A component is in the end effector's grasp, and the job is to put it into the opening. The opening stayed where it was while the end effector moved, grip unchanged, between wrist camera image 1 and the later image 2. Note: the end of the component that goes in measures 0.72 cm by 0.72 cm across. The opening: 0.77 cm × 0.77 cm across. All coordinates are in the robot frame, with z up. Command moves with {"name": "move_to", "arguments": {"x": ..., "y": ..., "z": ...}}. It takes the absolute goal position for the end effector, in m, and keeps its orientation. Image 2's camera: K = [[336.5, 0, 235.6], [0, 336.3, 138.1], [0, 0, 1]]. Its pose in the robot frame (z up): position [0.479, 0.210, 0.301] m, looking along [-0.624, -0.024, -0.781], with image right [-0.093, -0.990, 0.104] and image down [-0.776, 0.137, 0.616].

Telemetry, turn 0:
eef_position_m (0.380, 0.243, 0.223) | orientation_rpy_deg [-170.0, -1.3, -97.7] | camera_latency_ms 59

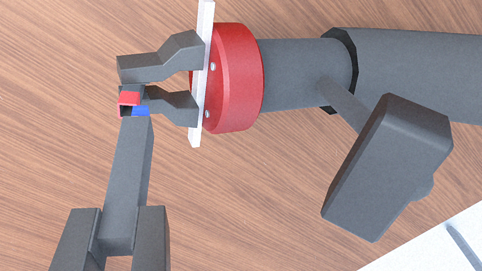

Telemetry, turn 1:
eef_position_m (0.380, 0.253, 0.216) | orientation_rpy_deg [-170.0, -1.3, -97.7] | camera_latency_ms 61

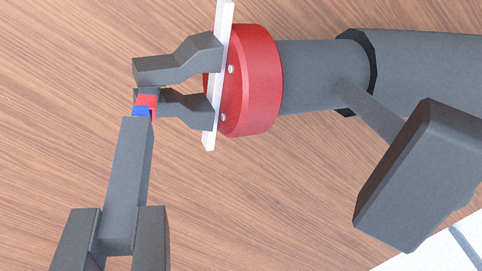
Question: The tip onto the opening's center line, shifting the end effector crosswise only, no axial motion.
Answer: {"name": "move_to", "arguments": {"x": 0.373, "y": 0.254, "z": 0.216}}
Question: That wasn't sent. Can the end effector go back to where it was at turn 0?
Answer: {"name": "move_to", "arguments": {"x": 0.380, "y": 0.243, "z": 0.223}}
